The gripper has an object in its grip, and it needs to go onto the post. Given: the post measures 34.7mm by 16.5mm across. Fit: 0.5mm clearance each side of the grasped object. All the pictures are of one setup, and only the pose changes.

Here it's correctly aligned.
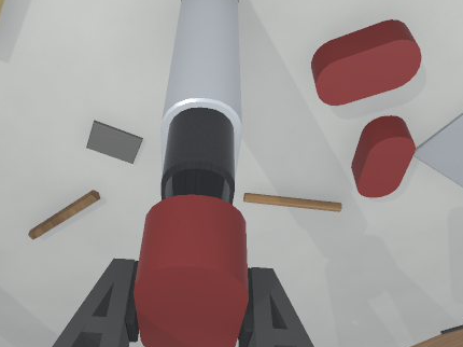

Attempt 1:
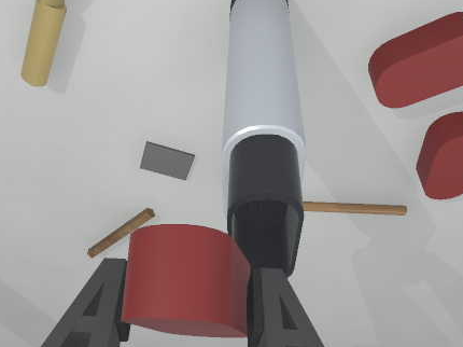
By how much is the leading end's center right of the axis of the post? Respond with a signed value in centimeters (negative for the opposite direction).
-1.51
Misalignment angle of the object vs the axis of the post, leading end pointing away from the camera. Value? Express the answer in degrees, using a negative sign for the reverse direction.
-21
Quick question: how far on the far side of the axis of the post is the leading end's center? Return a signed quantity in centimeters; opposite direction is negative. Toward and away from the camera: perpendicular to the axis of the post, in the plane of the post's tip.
-0.53
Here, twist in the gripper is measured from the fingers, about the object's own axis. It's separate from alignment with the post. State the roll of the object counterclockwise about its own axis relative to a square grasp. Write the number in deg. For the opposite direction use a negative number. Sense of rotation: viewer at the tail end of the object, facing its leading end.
+17
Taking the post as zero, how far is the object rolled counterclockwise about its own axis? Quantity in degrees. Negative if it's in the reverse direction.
+10
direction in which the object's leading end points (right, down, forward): [0.07, -0.96, 0.28]

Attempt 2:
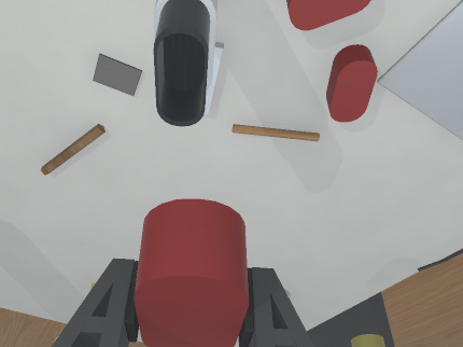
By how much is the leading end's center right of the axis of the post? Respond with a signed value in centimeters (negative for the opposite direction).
+0.73
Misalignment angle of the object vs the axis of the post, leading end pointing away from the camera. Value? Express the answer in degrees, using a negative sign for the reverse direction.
-2
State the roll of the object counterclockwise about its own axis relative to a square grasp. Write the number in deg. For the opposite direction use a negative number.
0
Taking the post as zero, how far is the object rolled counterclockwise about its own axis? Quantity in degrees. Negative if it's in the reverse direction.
0
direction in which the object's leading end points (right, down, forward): [0.04, -0.83, 0.56]

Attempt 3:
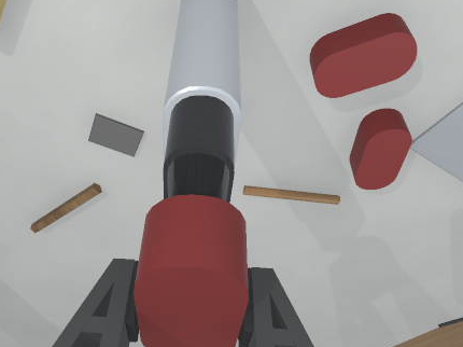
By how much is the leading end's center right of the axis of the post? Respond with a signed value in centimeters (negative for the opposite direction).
0.00
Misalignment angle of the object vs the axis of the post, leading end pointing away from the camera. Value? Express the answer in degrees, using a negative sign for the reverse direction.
0
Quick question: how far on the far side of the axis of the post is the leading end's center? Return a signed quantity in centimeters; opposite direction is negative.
-0.03
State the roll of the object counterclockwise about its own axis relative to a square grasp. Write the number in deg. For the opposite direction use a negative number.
0
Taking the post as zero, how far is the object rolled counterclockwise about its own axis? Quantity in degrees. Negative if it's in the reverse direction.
0
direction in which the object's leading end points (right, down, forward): [0.06, -0.79, 0.61]

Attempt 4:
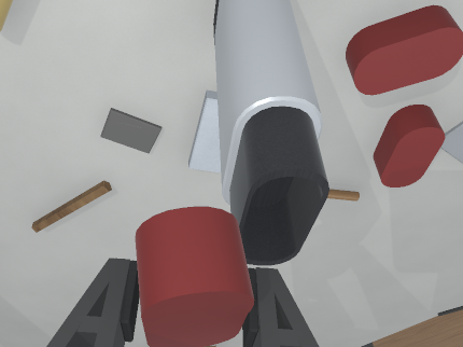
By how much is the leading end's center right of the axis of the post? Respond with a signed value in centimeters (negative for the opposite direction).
-2.06
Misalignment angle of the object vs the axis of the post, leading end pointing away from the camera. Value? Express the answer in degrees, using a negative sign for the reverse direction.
-9
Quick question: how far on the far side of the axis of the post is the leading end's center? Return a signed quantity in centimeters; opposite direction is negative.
+0.01
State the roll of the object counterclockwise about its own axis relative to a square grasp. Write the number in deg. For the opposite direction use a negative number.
-1
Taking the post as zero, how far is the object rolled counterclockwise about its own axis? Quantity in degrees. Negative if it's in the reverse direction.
+2
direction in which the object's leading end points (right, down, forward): [-0.12, -0.88, 0.45]

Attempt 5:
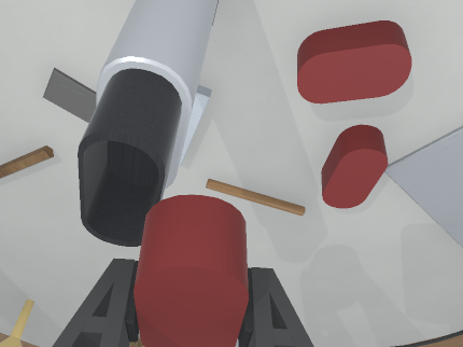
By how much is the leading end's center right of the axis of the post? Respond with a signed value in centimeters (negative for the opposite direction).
+1.84
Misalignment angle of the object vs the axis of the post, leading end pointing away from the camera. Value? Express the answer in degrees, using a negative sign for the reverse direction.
+3
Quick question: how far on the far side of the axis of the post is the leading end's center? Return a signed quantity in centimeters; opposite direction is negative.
+0.98
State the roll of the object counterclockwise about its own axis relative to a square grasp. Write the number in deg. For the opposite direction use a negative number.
0
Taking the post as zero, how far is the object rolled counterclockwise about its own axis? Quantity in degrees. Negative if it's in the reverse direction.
+9
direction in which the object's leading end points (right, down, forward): [0.06, -0.79, 0.61]
